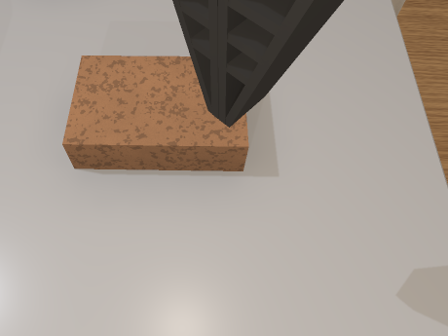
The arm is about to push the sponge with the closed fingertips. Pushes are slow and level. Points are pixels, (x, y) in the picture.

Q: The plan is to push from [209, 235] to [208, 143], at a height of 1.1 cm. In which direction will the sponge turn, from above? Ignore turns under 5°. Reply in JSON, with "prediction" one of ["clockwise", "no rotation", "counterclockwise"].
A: {"prediction": "counterclockwise"}
